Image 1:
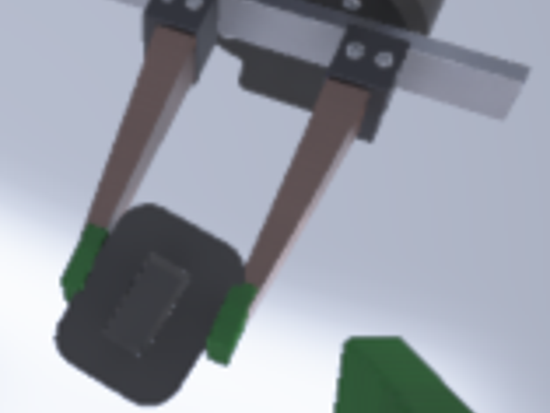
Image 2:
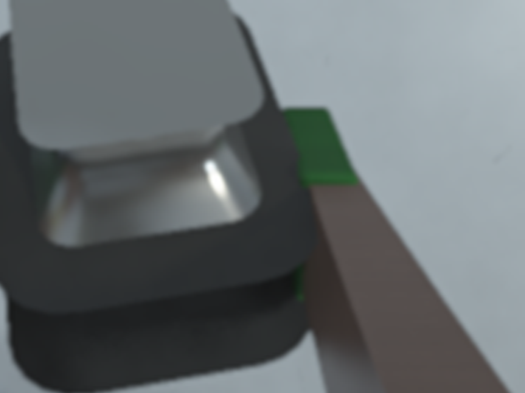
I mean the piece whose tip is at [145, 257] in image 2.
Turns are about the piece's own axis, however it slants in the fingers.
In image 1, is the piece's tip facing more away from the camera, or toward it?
Toward
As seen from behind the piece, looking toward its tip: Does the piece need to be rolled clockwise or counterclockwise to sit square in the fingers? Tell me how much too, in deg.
Clockwise, 9 degrees
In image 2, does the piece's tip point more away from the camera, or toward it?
Away
